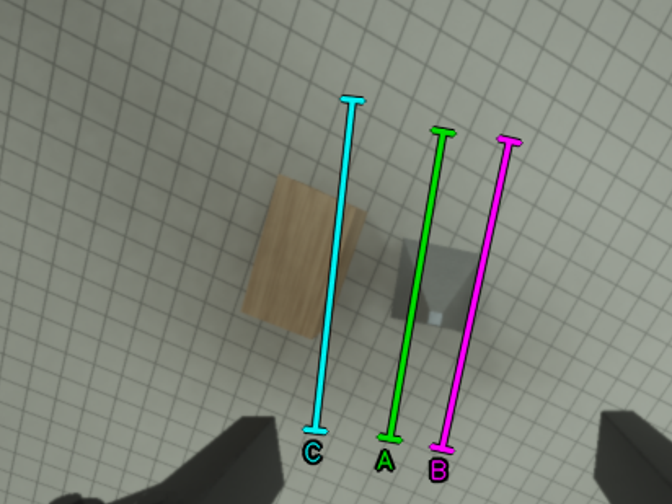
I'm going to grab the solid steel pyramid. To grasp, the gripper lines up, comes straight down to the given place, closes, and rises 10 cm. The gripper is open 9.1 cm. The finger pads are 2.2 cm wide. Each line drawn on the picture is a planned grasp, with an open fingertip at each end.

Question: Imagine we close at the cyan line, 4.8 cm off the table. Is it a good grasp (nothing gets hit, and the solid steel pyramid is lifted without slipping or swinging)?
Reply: No
